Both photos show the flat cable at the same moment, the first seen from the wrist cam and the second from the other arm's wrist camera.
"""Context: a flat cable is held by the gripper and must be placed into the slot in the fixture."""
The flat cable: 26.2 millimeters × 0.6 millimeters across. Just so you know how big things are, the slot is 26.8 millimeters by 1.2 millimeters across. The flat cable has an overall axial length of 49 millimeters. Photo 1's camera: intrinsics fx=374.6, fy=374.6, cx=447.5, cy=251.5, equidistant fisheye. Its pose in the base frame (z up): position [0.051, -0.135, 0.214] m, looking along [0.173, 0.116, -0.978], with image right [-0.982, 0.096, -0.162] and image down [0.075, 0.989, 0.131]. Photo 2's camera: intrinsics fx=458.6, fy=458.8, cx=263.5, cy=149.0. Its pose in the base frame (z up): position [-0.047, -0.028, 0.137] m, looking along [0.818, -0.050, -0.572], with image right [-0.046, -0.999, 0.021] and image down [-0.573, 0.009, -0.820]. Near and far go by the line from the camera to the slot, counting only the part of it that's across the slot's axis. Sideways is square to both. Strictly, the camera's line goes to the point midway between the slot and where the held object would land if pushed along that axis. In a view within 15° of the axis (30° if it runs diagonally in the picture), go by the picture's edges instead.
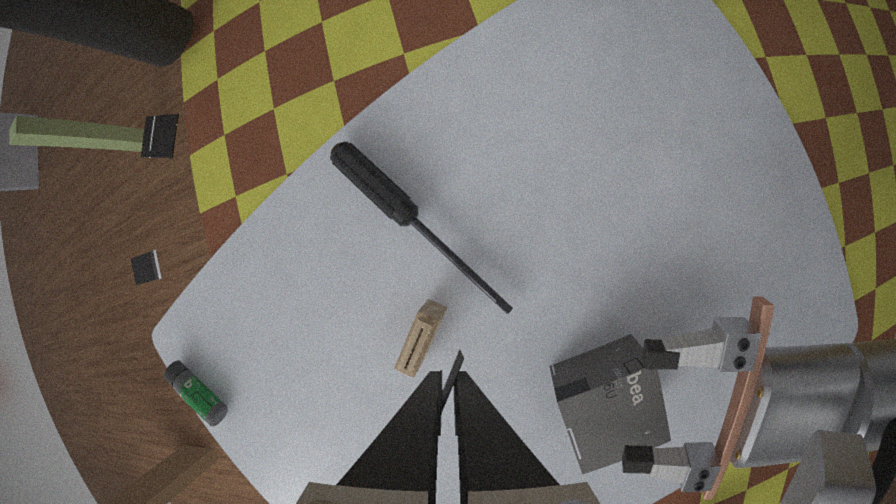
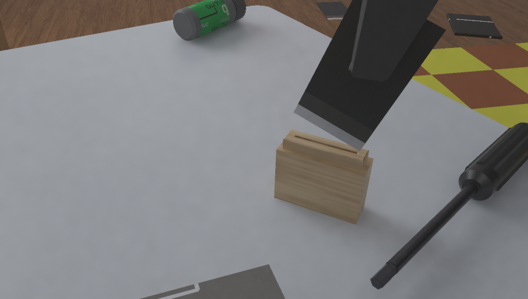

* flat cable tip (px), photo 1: (449, 374)
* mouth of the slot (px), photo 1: (413, 349)
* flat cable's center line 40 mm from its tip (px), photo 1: (449, 387)
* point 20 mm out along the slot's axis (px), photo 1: (403, 364)
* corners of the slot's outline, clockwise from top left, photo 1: (421, 327), (423, 328), (406, 369), (404, 368)
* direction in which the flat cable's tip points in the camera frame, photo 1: [0.00, 0.19, 0.98]
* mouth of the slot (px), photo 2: (325, 144)
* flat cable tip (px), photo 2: (326, 131)
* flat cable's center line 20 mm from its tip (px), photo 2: (353, 87)
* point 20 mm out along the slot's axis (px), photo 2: (330, 101)
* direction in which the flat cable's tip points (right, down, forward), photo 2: [-0.33, 0.66, 0.67]
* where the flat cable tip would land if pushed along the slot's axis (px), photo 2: (321, 178)
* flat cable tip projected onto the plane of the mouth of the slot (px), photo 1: (455, 357)
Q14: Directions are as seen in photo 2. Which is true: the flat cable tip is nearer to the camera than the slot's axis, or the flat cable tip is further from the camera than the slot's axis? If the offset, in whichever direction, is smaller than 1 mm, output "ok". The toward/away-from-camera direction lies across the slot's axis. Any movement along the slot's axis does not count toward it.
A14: nearer
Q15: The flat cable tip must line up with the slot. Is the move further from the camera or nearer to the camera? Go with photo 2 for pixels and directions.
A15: further
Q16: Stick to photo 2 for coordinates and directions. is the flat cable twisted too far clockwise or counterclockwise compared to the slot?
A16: counterclockwise
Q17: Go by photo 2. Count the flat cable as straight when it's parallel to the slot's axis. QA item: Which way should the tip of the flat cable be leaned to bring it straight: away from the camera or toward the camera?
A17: The tip should be leaned 7° toward the camera.
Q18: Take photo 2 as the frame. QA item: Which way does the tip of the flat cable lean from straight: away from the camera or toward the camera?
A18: The tip leans 7° away from the camera.
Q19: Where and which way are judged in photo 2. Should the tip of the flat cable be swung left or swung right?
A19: It should be swung right.
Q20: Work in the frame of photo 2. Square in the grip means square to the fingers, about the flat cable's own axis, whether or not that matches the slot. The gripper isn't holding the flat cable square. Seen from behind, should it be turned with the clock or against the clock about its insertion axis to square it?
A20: It should be turned against the clock.
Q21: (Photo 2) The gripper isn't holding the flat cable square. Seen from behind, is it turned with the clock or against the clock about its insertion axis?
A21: It's turned with the clock.
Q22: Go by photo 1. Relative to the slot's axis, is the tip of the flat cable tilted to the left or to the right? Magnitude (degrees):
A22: 0°
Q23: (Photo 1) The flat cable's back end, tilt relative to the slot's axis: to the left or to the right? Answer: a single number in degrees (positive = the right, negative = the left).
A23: 0
